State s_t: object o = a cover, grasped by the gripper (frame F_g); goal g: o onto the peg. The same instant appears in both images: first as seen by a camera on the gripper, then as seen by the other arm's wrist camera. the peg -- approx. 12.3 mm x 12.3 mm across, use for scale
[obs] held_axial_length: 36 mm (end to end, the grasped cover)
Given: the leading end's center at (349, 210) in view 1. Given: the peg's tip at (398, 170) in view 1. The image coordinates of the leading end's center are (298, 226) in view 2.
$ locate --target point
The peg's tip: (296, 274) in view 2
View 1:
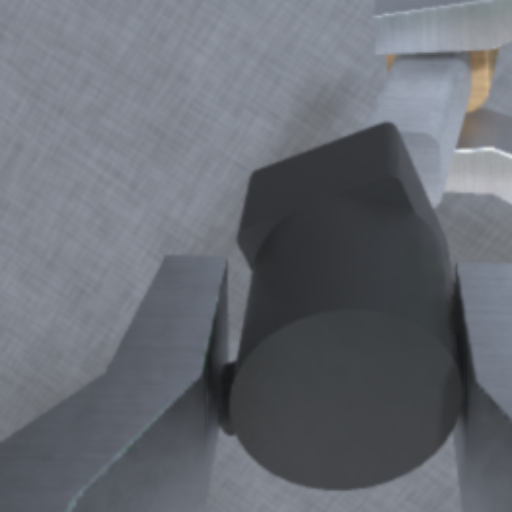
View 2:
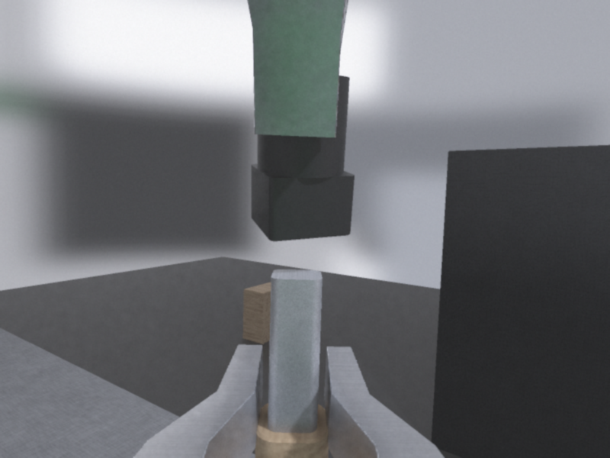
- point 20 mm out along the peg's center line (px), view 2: (299, 193)
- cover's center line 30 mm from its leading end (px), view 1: (346, 361)
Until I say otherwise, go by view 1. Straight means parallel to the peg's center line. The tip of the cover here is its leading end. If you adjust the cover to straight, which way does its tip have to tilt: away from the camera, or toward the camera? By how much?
Toward the camera, 5 degrees
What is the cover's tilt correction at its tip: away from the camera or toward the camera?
The tip needs 5° toward the camera.
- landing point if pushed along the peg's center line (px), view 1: (368, 168)
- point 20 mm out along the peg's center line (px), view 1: (368, 248)
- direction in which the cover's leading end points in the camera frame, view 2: [-0.04, 0.95, 0.30]
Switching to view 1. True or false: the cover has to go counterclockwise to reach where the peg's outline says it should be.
False.
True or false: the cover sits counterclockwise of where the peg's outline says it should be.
True.
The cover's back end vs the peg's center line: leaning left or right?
right
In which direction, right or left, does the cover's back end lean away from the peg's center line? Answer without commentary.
right
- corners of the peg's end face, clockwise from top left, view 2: (274, 269), (320, 270), (322, 280), (270, 278)
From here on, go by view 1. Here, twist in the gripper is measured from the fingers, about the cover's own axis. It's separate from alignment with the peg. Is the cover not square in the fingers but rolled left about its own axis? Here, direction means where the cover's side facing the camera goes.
yes
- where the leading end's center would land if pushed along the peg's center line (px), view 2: (297, 271)
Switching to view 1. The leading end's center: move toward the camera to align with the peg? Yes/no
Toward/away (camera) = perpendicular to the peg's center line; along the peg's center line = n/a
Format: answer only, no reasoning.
yes
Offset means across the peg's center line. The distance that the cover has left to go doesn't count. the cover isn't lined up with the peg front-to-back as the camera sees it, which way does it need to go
forward, toward the camera
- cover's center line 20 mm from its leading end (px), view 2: (301, 147)
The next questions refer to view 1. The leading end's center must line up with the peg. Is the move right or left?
right
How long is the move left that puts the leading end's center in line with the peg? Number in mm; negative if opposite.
-4.0
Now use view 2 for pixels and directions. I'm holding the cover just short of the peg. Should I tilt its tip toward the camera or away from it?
Toward the camera.
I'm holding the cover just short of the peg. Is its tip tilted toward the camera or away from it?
Away from the camera.
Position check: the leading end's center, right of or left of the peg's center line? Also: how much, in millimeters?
0.0 mm
